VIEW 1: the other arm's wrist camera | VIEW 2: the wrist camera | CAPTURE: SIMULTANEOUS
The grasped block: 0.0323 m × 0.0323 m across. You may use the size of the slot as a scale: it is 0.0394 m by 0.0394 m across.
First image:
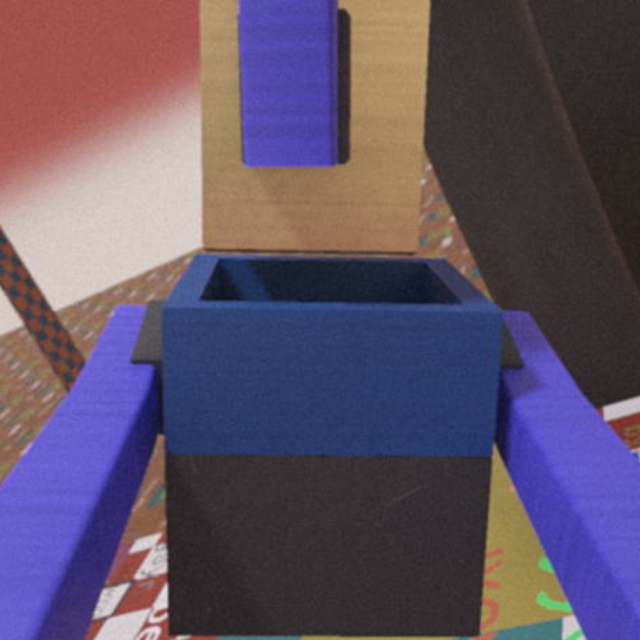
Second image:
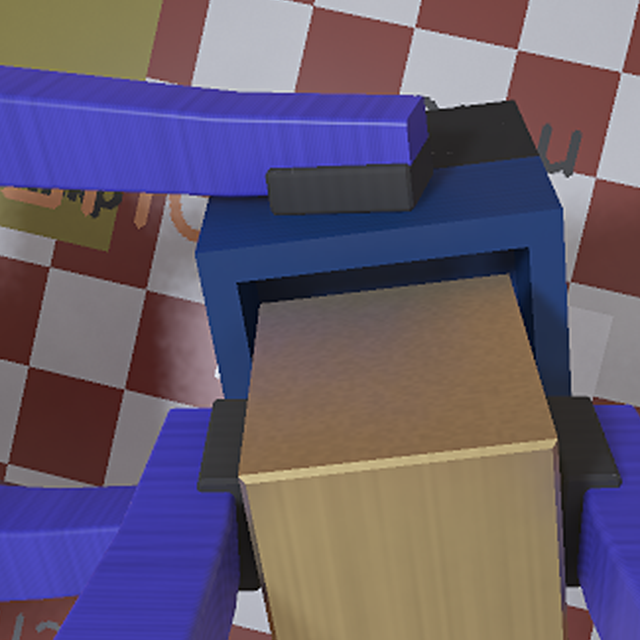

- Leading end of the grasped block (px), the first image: (307,239)
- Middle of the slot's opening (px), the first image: (326,278)
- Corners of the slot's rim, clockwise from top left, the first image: (218,258), (424,261), (464,304), (198,300)
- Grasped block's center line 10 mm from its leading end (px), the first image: (309,179)
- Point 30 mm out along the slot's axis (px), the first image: (330,95)
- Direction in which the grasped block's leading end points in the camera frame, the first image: [-0.02, 0.97, 0.24]
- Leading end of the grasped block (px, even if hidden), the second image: (397,396)
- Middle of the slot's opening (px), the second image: (398,394)
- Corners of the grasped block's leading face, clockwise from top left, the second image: (266,305), (503,277), (518,479), (301,504)
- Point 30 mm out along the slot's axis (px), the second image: (408,511)
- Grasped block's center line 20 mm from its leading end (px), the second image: (404,474)
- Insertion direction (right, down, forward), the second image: [-0.03, -0.51, 0.86]
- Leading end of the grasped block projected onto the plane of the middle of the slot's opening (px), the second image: (395,373)
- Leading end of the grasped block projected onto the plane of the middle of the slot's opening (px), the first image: (307,278)

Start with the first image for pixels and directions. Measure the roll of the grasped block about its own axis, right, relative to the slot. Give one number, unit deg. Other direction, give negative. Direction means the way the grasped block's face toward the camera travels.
0.0

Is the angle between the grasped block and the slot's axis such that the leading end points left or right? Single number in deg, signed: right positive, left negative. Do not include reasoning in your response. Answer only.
0.0

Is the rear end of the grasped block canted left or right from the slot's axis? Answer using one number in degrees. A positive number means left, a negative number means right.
0.0

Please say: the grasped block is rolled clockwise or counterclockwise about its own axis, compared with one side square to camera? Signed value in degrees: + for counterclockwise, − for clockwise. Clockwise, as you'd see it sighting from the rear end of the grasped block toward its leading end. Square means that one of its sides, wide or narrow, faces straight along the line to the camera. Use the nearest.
1.4

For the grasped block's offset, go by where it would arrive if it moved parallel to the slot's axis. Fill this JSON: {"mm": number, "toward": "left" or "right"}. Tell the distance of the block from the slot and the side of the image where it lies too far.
{"mm": 3.3, "toward": "left"}

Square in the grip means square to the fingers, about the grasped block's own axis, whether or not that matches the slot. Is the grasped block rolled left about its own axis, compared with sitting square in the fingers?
No
